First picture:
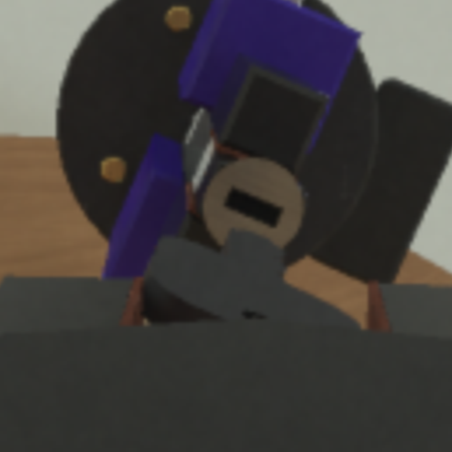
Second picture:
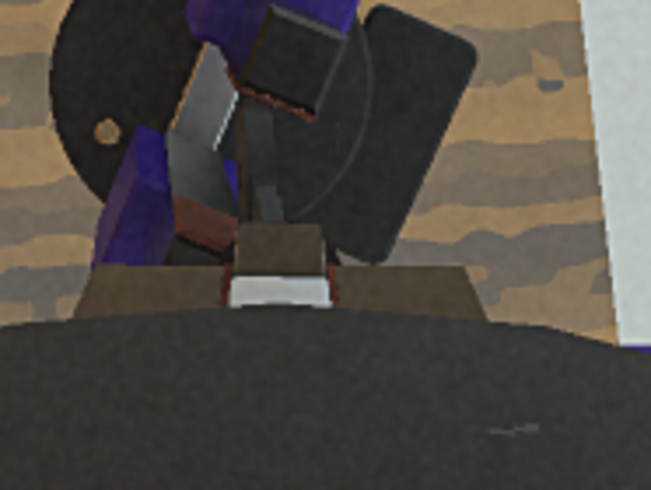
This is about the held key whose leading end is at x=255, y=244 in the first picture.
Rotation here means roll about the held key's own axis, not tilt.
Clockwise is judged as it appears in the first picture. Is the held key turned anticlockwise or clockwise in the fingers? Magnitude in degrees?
23° clockwise
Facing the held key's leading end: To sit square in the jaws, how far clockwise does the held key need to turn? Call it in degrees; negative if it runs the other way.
+23
